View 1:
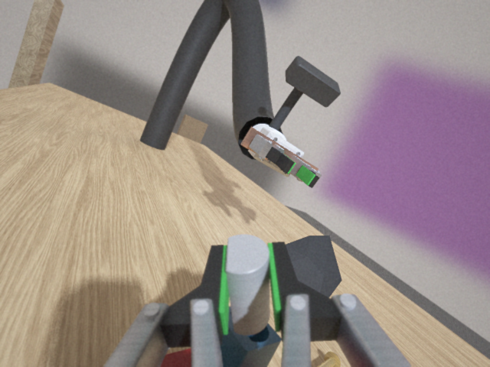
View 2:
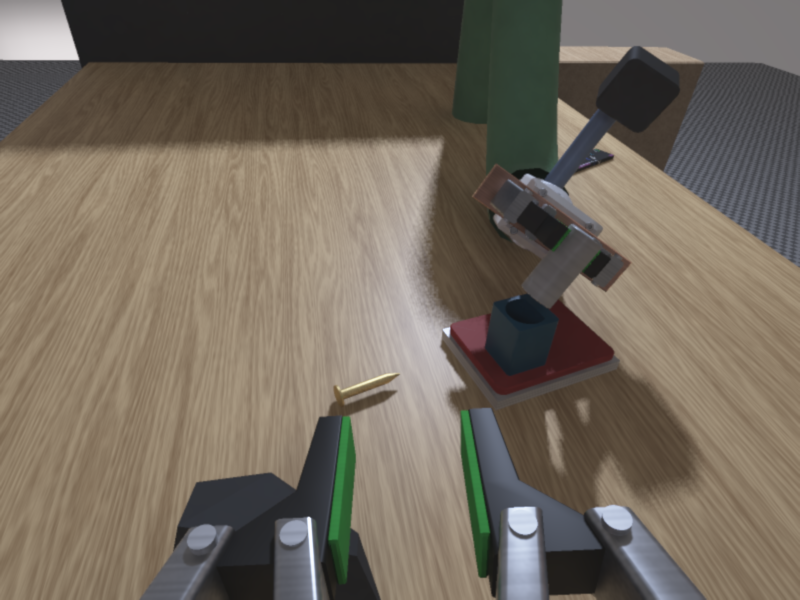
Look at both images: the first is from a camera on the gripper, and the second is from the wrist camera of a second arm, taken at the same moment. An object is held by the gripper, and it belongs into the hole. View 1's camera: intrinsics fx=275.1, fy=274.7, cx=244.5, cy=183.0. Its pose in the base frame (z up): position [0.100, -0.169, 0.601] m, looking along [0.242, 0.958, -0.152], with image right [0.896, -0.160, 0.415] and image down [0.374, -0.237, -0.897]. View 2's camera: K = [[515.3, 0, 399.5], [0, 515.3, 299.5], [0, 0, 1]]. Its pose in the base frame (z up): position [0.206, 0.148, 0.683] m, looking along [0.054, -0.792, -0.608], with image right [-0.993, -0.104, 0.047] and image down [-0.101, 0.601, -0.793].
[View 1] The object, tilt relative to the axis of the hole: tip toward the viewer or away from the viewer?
Away
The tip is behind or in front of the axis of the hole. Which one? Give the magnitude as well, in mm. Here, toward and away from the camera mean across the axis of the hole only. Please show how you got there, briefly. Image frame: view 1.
View 1: tip at [247, 313], hole at [249, 324]
View 2: tip at [537, 297], hole at [525, 311]
Let g be the gap along the axis, d the offset away from view 1's camera, and s the offset to the right in view 1
s ≈ -2.9 mm
In view 1 it looks 3.4 mm out along the axis: 0.84 g + 0.54 d + 0.01 s = 3.4
In view 2 it looks 8.0 mm out along the axis: 0.8 g - 0.58 d + 0.15 s = 8.0
Solving: g = 7.1 mm, d = -4.7 mm
Answer: 4.7 mm in front
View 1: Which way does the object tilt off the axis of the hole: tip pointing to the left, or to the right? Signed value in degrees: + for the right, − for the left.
18
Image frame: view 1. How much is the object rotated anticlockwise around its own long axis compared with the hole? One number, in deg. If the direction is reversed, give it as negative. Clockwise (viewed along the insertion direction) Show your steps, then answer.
Across its tip, its midline runs from [229, 314] to [265, 312]
Matched to the hole, that would run from [232, 323] to [261, 303]
So it's rolled about 35° clockwise
Answer: -35
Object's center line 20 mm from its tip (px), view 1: [244, 283]
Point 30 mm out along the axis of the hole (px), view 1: [277, 269]
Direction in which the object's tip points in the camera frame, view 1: [0.06, 0.85, 0.52]
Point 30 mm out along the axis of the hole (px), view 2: [538, 261]
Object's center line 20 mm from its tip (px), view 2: [563, 266]
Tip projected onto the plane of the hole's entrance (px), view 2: [534, 308]
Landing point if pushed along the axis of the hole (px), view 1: [240, 326]
